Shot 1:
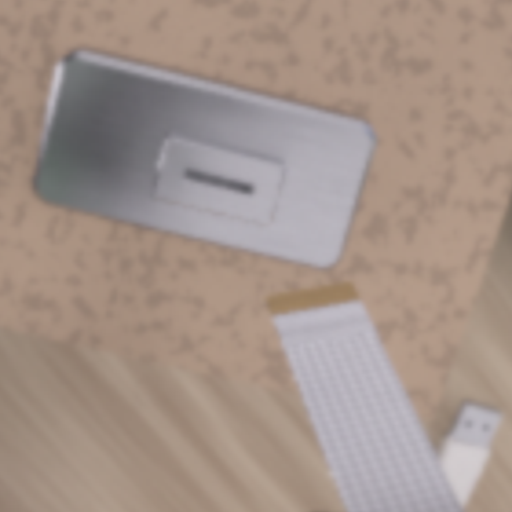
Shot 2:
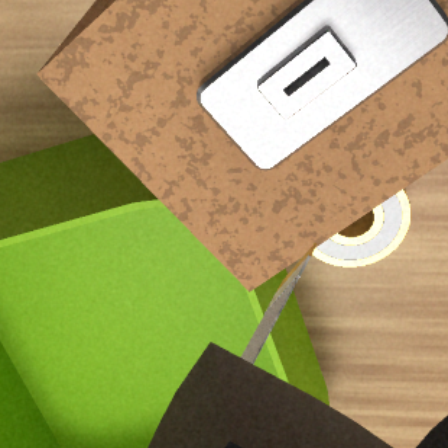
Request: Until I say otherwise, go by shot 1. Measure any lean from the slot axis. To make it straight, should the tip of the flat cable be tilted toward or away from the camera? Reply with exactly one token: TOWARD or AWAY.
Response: AWAY
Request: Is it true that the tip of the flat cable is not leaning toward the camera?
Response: No
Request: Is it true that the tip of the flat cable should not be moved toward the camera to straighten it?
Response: Yes
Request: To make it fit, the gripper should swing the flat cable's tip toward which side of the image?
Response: Right
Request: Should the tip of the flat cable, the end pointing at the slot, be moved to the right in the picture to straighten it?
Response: Yes
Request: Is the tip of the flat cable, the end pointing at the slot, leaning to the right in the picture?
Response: No
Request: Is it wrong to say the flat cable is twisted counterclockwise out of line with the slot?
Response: No
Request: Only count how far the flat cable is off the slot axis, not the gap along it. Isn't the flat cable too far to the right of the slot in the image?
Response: Yes
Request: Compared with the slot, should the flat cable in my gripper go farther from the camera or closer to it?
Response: It should go farther from the camera.
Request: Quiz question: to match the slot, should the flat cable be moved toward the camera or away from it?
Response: Away from it
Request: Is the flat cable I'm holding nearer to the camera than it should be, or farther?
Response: It's nearer than it should be.
